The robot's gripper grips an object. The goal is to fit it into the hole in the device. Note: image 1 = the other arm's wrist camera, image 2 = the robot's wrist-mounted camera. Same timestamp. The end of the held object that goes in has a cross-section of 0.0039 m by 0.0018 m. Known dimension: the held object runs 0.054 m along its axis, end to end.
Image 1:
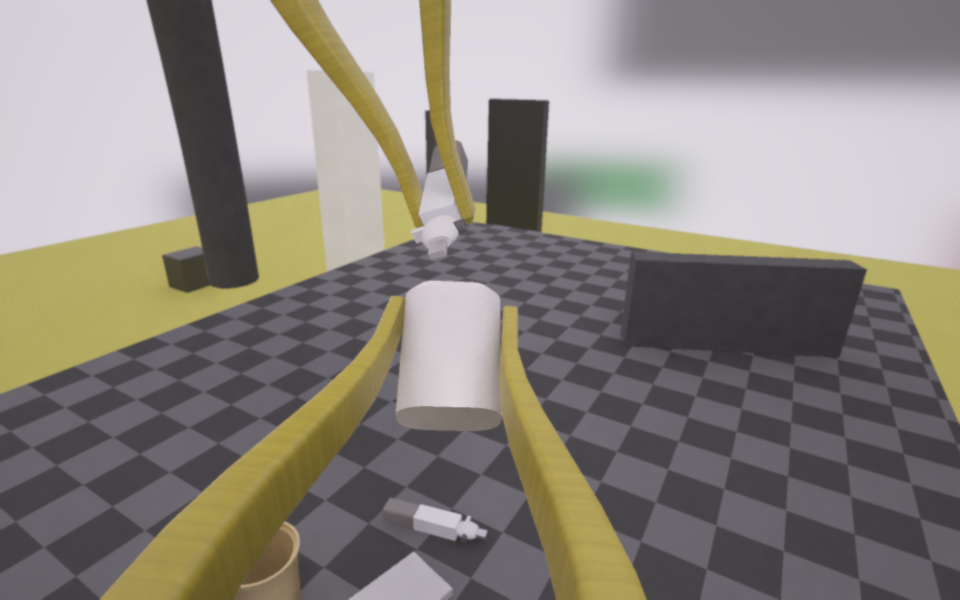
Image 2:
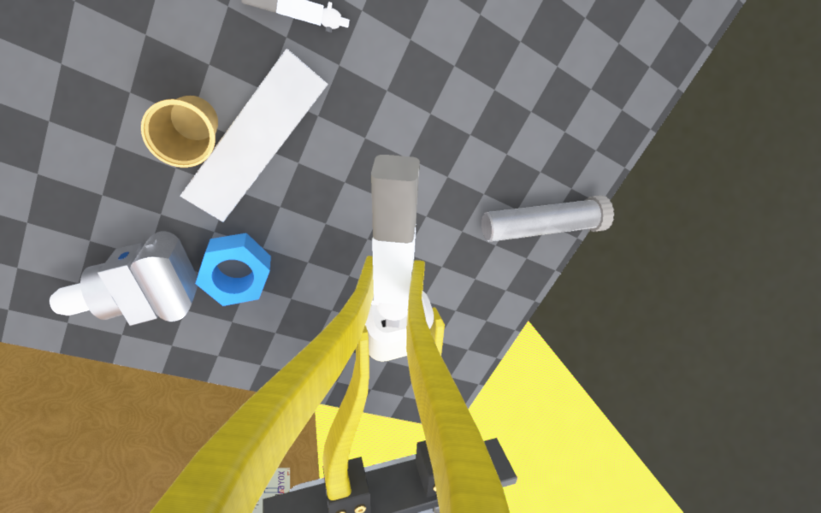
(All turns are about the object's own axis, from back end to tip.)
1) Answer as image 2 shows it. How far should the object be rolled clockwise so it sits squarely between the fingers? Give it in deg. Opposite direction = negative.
0.0
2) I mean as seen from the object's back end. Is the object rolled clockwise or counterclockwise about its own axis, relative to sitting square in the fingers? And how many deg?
0.0 degrees
